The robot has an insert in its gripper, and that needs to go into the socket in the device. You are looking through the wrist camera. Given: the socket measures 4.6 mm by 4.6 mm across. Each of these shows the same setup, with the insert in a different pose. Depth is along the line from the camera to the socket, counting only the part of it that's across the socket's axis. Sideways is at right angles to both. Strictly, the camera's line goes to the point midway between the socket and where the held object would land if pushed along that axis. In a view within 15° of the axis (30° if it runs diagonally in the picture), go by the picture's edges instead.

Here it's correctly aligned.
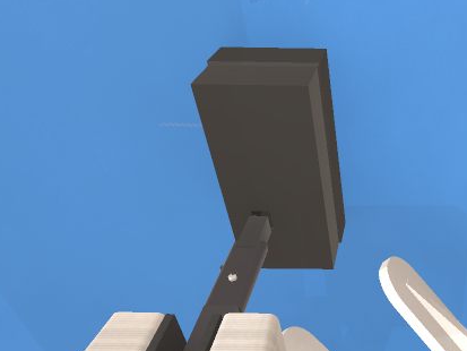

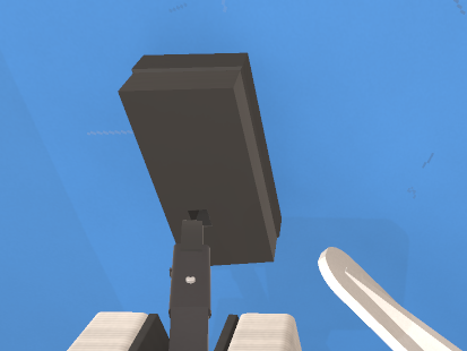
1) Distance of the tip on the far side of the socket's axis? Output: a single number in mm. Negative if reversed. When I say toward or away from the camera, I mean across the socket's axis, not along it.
-2.8
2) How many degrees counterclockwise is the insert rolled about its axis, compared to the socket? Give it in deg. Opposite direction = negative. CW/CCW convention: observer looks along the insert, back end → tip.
-13.2
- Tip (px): [192, 226]
